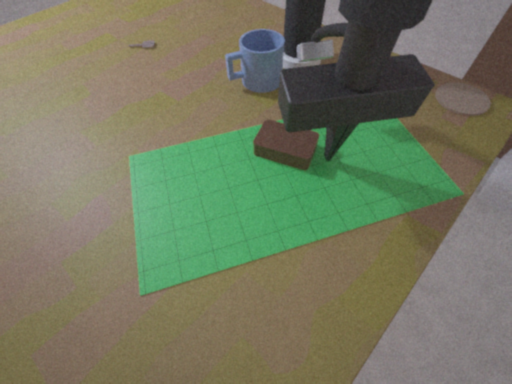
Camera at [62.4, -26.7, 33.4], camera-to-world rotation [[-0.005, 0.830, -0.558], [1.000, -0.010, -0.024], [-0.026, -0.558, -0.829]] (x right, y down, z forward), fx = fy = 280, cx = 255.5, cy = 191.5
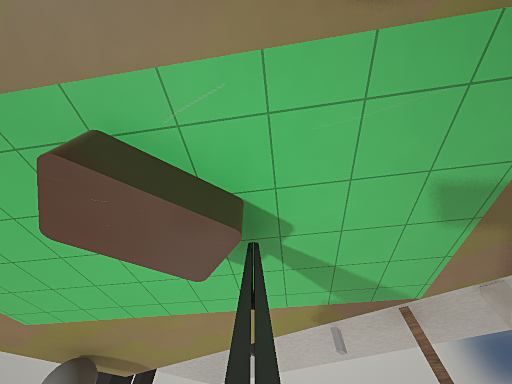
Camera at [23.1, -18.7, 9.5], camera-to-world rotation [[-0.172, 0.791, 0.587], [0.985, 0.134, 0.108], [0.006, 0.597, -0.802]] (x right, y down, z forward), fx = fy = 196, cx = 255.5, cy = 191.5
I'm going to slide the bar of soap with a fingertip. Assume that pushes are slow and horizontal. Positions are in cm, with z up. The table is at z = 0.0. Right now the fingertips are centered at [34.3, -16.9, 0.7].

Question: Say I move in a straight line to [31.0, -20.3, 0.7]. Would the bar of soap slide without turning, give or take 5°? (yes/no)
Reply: no

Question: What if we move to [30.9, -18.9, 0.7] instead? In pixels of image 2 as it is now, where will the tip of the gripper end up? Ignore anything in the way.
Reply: [228, 207]

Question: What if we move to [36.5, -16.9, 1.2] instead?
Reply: [248, 270]
